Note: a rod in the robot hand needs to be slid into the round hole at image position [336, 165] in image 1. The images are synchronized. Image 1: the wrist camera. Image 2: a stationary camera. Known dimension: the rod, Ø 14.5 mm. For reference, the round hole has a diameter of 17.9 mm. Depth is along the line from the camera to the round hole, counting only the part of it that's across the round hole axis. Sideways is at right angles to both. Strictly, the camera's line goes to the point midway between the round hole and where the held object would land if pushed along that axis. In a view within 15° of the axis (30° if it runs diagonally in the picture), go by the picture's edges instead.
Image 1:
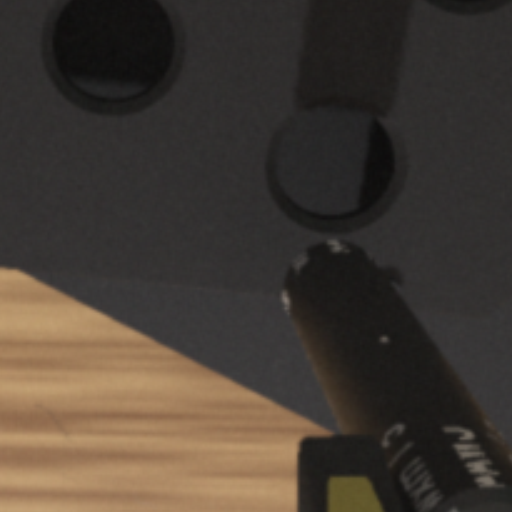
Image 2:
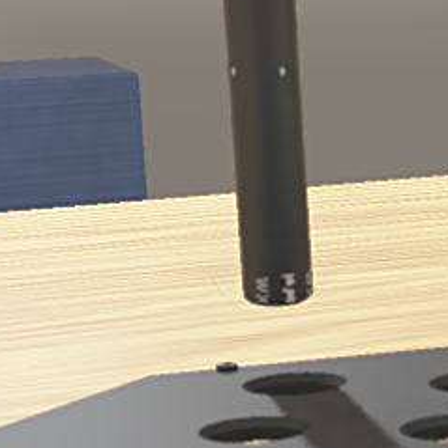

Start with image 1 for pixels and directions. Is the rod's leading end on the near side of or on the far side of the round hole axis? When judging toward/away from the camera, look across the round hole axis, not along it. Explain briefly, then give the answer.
Image 1: tip at (332, 288), round hole at (336, 165)
Image 2: tip at (278, 299), round hole at (294, 383)
Let g be the gap along the axis, d the offset away from image 1's camera, and s the offset to the right in image 1
s ≈ -7.3 mm
In image 1 it looks 15.5 mm out along the axis: 0.28 g + 0.96 d + 0.05 s = 15.5
In image 2 it looks 17.7 mm out along the axis: 0.97 g + 0.17 d - 0.14 s = 17.7
Solving: g = 15.1 mm, d = 12.1 mm
Answer: far side

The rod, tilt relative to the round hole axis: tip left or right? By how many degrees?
left, 3 deg

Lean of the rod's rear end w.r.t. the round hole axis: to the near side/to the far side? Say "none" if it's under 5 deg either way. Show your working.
If it were straight, the rod would be seen about 20° from end-on
It's seen about 17° from end-on
Its rear end leans 20 - 17 = 3° to the near side, so its tip points to the far side
Answer: none
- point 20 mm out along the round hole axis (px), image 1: (354, 202)
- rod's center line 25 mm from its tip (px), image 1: (361, 338)
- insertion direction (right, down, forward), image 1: [0.01, -0.30, 0.95]
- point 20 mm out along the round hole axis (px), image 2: (289, 287)
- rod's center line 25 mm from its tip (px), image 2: (271, 181)
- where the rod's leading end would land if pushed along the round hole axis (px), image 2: (282, 369)
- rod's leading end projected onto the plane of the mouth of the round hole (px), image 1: (320, 255)
